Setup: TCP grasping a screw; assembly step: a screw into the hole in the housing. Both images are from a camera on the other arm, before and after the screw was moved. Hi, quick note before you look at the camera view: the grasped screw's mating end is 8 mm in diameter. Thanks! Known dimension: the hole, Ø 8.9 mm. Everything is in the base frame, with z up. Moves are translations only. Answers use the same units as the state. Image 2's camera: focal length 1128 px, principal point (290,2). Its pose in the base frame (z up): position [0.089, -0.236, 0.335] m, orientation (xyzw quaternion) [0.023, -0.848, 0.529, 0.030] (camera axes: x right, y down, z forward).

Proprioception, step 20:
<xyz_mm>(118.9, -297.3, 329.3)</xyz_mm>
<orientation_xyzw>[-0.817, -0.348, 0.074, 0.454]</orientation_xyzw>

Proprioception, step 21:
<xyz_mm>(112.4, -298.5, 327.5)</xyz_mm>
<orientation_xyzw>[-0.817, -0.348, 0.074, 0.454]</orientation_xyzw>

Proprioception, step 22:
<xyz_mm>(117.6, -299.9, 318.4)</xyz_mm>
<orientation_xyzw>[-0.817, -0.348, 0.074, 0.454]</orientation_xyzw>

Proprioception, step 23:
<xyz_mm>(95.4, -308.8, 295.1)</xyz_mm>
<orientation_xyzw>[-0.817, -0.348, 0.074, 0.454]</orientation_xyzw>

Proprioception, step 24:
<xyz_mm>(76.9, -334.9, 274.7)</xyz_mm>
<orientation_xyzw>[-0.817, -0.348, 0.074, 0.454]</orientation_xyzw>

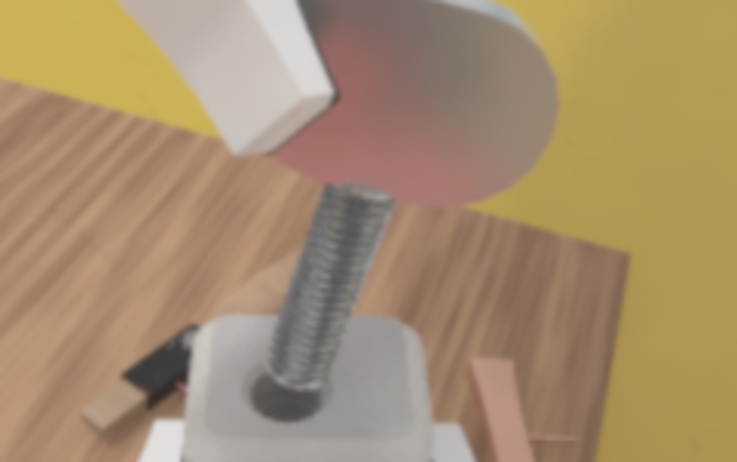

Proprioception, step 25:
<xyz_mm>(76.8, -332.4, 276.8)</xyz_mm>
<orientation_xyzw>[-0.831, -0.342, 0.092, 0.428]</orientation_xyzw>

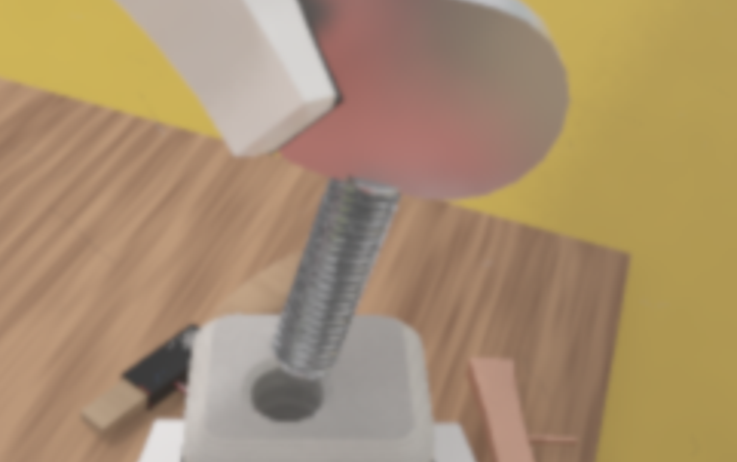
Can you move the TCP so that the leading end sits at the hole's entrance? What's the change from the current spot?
(1.4, 0.7, -4.6)

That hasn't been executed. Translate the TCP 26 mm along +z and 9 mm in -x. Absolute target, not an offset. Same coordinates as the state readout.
(67.8, -332.4, 302.8)

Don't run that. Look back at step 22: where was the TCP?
(117.6, -299.9, 318.4)
